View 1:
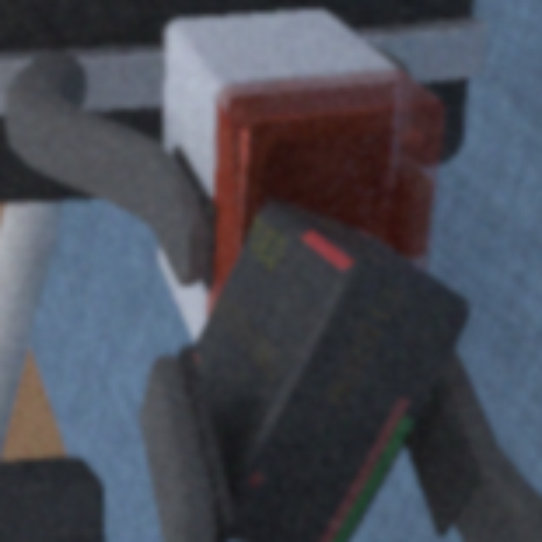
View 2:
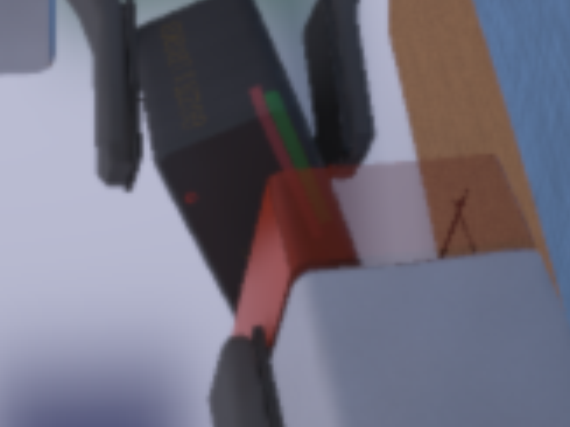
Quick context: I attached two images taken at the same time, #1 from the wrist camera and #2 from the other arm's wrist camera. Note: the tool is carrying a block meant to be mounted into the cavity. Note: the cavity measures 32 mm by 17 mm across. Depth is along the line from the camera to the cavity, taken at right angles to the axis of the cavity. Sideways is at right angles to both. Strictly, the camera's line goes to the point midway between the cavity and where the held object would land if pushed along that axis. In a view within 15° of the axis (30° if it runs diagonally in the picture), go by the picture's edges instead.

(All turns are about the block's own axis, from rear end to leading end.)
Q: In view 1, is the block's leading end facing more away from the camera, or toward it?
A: Away

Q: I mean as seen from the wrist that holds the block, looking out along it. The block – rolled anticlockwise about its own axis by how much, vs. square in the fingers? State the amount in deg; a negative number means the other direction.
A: -26

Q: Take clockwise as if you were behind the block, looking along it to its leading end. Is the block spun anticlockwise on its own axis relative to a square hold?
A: No

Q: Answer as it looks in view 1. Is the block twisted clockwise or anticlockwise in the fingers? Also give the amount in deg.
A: 26° clockwise

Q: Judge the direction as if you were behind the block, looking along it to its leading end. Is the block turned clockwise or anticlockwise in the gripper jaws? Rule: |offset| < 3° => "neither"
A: Clockwise
